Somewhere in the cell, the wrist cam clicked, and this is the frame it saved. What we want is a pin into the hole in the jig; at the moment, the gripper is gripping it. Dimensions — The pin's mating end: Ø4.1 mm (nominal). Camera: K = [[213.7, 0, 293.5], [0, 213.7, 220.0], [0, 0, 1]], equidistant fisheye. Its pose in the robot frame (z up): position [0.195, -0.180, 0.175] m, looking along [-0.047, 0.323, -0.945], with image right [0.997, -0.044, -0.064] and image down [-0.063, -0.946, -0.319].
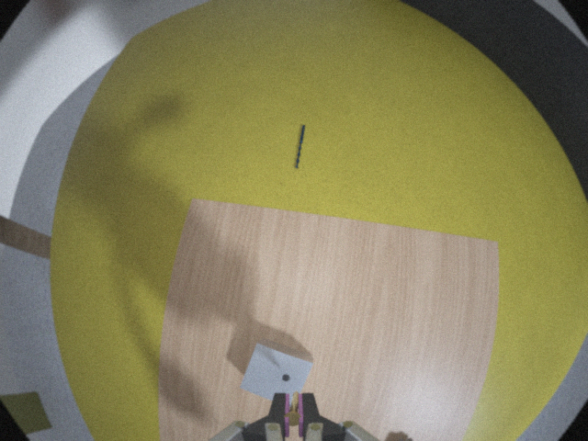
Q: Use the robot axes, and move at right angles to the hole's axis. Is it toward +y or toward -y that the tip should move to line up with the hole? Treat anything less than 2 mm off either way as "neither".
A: +y
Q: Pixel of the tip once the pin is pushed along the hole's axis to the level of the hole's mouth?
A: [297, 382]
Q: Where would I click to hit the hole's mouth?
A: [285, 378]
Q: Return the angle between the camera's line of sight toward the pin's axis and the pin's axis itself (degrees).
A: 24°
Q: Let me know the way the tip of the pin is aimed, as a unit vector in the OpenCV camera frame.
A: [0.06, 0.38, 0.92]
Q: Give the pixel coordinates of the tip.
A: [296, 391]
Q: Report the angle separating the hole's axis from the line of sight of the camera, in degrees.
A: 24°
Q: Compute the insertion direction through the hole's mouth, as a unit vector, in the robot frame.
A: [0.00, 0.00, -1.00]
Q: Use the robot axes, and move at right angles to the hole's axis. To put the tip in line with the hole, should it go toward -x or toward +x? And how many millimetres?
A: -x, 8 mm
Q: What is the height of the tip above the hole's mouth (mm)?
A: 14 mm
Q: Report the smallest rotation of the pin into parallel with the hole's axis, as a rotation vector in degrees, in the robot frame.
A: [4, 0, 0]
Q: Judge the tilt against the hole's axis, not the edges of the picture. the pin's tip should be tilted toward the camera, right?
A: yes
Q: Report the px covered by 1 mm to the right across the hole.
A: 1.4
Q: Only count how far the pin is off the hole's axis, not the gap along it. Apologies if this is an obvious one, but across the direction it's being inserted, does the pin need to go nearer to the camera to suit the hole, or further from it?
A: nearer
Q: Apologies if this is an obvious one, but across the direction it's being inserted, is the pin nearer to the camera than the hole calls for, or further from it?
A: further
